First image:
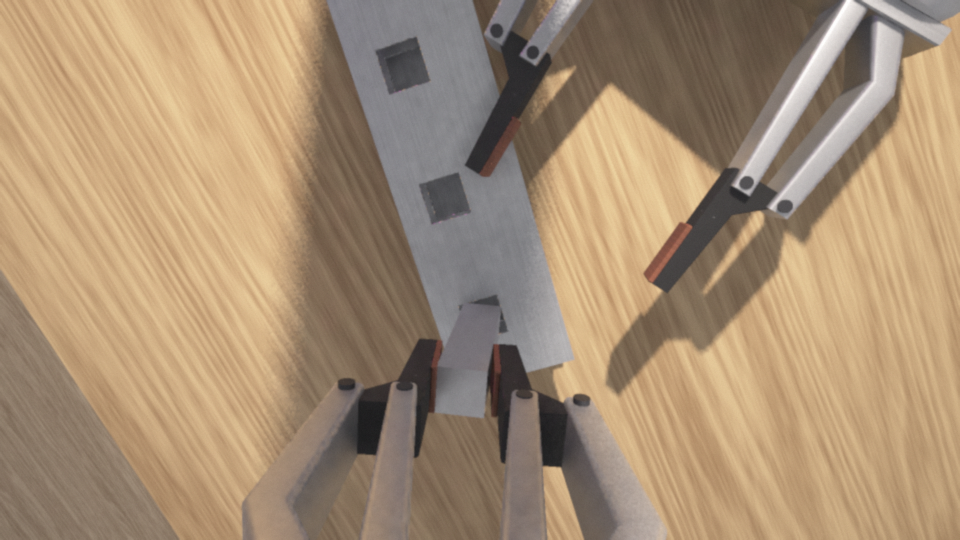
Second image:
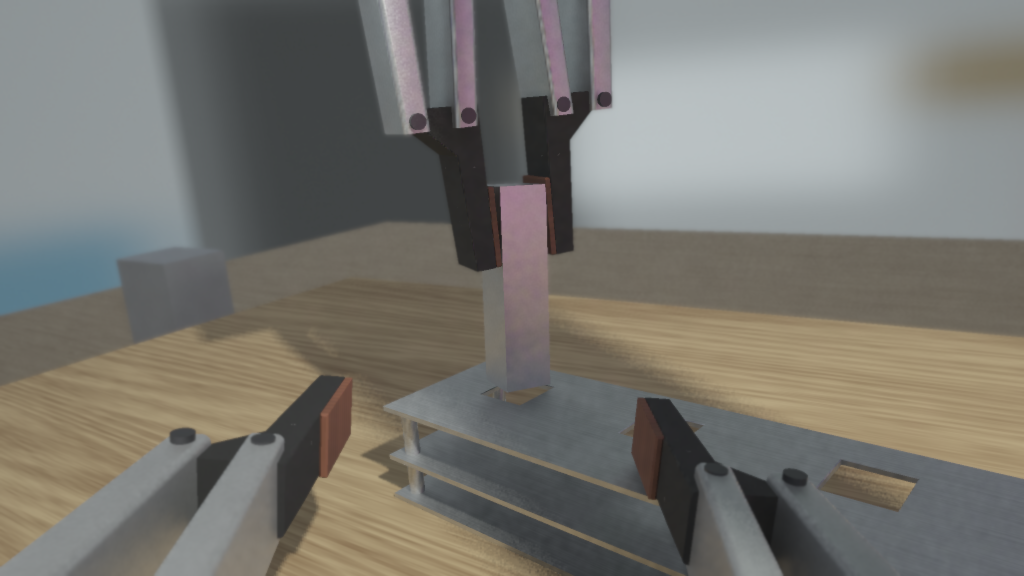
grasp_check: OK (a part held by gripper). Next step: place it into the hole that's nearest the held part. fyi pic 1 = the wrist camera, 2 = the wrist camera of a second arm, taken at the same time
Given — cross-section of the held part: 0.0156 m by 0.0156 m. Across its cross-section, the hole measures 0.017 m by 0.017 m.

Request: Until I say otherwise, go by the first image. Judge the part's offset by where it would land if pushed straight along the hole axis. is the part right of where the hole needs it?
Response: no
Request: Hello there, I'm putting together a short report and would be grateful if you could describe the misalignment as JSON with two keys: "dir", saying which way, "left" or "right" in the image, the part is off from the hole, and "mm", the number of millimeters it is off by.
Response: {"dir": "left", "mm": 0.8}
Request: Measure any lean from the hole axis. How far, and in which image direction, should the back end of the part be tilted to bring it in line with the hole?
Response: 4° to the right
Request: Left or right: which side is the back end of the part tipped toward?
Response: Left
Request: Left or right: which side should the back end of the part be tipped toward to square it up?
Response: Right
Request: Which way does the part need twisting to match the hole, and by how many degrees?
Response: Counterclockwise, 21°
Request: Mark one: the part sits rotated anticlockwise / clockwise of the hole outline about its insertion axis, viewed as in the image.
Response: clockwise
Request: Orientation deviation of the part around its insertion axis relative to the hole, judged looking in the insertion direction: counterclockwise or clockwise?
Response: clockwise
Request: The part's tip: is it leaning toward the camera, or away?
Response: toward
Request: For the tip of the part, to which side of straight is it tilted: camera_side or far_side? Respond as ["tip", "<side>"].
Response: ["tip", "camera_side"]
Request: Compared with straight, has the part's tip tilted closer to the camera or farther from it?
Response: Closer to the camera.
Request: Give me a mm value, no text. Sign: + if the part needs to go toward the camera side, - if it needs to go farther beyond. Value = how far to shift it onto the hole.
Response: 0.7
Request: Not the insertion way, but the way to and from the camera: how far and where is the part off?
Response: 0.7 mm too far from the camera
